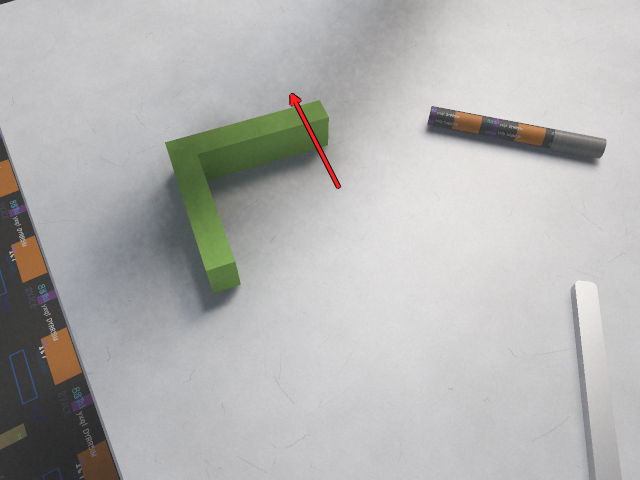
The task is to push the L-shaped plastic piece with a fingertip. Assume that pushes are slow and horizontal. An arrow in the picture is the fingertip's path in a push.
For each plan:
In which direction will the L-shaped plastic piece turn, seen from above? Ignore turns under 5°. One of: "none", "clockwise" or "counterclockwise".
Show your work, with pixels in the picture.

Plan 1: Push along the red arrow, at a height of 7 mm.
Center of mass: [231, 176]
Path: [338, 186] to [292, 95]
Looking along the push, its line passes 75 mm right of the center of mass.
Pushing on the right turns it counterclockwise.
Answer: counterclockwise
